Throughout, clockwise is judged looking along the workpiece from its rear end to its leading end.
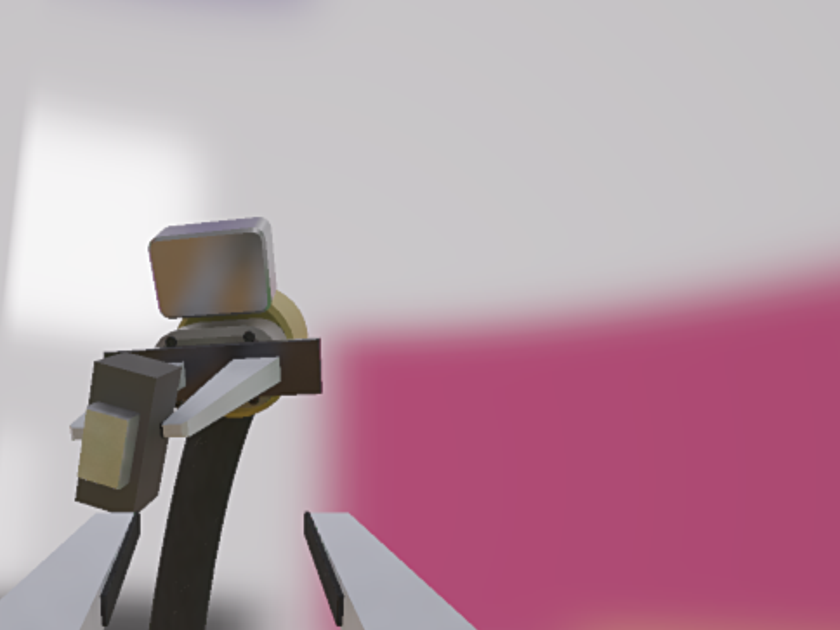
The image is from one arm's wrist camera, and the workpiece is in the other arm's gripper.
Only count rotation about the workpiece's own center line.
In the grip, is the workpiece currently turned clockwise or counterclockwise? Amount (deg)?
counterclockwise, 17°
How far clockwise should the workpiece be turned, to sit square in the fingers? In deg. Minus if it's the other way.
17
